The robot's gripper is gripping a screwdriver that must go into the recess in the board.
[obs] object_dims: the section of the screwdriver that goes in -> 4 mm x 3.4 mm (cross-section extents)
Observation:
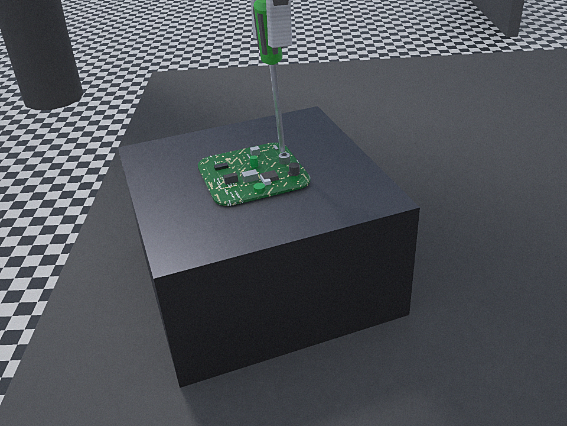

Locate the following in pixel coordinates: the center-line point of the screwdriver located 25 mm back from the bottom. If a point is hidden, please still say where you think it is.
[279, 125]

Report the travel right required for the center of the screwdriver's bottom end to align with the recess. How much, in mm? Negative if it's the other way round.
1.0

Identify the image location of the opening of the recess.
[284, 154]

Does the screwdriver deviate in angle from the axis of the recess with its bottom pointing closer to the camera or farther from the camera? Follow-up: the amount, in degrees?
18° farther

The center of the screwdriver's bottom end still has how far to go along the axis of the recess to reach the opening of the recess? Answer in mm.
1.7 mm

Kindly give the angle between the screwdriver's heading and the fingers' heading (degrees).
26

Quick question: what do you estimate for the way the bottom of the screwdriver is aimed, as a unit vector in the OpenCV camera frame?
[0.08, 0.60, 0.80]

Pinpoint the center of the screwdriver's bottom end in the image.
[282, 150]

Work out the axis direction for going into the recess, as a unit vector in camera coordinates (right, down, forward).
[0.05, 0.82, 0.57]

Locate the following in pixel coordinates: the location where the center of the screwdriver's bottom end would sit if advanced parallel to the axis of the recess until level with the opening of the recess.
[282, 152]

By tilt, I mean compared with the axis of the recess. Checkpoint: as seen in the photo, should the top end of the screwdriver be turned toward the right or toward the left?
right

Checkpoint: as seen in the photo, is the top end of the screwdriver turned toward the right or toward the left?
left

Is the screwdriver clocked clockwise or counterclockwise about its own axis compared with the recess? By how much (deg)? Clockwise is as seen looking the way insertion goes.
Unclear from this view: probably between 21° clockwise and 62° counterclockwise. I'd look again from closer, or from another side.
